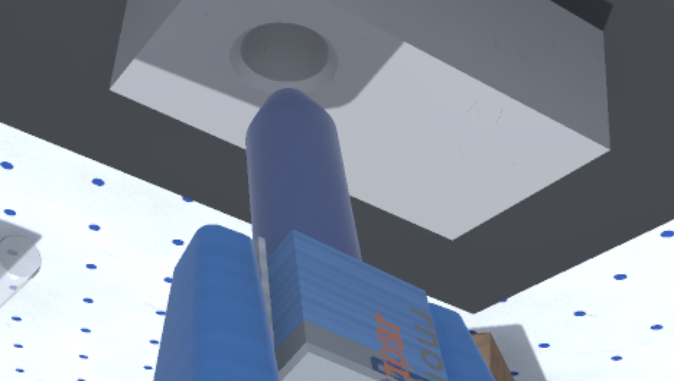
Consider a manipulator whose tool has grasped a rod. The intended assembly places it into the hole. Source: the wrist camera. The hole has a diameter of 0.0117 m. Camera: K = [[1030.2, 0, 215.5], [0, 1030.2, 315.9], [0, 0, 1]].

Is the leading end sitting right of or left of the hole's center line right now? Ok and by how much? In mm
Right, 1.2 mm

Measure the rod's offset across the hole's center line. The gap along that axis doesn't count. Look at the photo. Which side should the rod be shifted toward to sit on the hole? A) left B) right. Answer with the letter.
A

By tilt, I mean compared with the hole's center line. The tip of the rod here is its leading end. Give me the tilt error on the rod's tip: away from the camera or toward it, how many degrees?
Away from the camera, 21°

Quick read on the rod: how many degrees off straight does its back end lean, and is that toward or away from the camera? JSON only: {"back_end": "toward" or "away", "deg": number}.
{"back_end": "toward", "deg": 21}

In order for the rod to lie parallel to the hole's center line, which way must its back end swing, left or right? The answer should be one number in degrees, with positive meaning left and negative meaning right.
7

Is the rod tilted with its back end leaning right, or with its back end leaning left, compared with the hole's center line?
Right

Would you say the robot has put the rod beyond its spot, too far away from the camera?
No

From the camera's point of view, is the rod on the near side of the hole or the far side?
The near side.

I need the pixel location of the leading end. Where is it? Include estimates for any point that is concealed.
[287, 109]

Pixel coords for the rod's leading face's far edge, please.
[286, 130]

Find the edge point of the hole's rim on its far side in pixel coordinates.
[280, 88]

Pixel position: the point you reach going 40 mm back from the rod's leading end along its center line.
[316, 329]

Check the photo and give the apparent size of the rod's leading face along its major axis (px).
50 px

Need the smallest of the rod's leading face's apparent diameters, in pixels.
42 px

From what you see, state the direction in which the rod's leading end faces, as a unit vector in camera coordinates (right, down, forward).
[-0.02, -0.69, 0.73]

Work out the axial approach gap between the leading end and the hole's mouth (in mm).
8.3 mm

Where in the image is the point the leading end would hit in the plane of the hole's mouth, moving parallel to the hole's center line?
[292, 58]
